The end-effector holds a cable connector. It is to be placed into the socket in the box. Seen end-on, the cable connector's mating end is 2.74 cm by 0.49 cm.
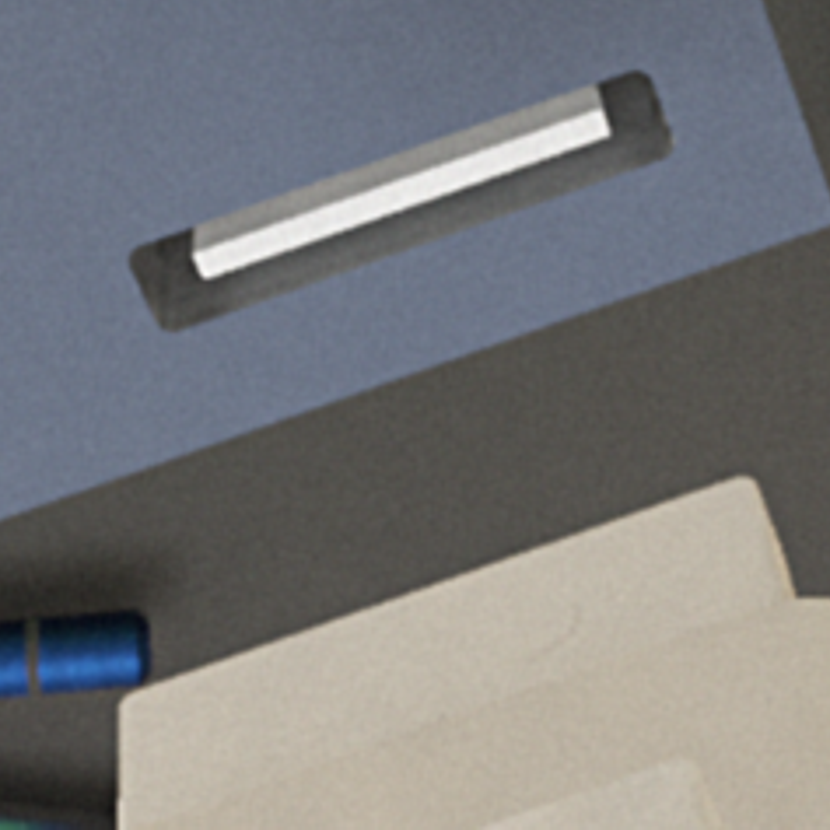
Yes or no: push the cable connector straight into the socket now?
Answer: Yes. It's lined up and straight, so push it straight in.
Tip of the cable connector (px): (453, 626)
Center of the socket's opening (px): (402, 202)
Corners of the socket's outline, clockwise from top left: (122, 251), (646, 65), (680, 153), (162, 337)
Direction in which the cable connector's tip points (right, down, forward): [-0.14, -0.40, 0.90]
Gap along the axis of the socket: 33.5 mm
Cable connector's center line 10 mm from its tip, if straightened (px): (474, 793)
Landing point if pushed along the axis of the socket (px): (397, 205)
